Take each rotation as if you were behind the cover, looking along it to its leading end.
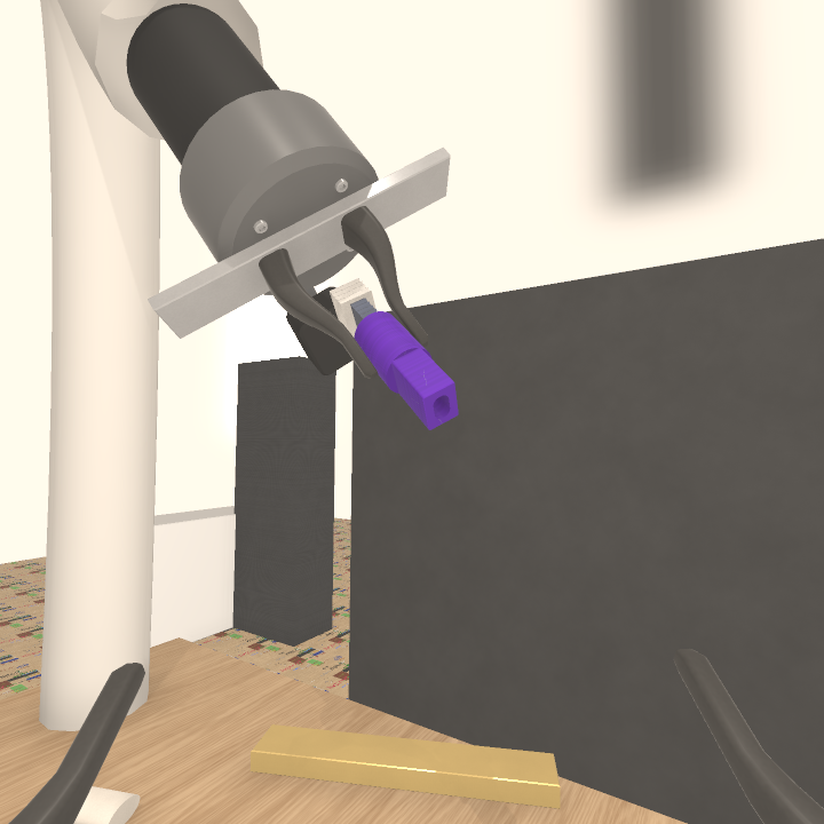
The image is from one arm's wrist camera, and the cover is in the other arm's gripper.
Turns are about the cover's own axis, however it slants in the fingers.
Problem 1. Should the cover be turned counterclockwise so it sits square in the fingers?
no
